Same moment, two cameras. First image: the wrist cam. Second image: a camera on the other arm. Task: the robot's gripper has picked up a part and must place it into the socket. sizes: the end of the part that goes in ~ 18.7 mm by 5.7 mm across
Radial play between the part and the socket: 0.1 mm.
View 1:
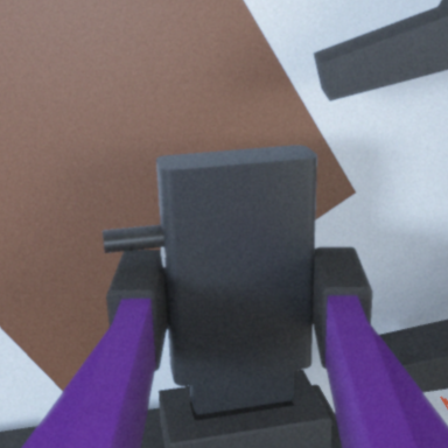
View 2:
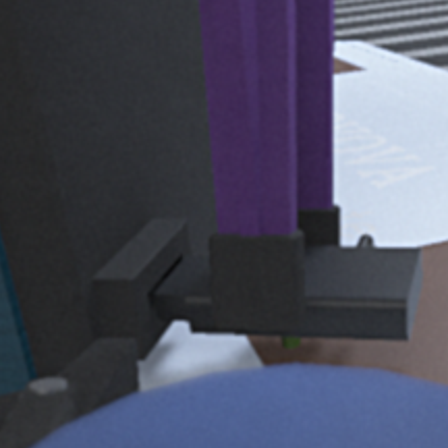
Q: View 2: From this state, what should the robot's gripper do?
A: It's lined up and straight, so slide it straight in.

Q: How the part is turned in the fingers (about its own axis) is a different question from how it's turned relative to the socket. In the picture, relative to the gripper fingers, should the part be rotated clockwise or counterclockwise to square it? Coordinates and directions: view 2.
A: It should be rotated clockwise.
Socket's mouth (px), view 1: (241, 403)
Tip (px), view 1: (241, 398)
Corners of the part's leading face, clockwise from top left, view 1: (192, 397), (283, 383), (291, 400), (197, 414)
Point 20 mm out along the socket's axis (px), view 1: (239, 309)
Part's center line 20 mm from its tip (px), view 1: (239, 304)
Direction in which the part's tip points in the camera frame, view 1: [0.02, 0.93, 0.37]
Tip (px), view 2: (172, 286)
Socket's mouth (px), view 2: (167, 286)
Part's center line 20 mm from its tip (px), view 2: (272, 288)
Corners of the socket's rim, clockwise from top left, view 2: (182, 253), (186, 279), (152, 322), (147, 293)
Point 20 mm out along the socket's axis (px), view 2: (266, 288)
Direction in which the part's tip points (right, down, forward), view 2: [-0.97, -0.03, 0.24]
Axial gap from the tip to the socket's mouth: 1 mm
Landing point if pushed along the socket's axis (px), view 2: (167, 286)
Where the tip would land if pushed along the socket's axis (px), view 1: (241, 403)

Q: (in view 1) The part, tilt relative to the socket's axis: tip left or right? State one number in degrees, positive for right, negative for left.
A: 0
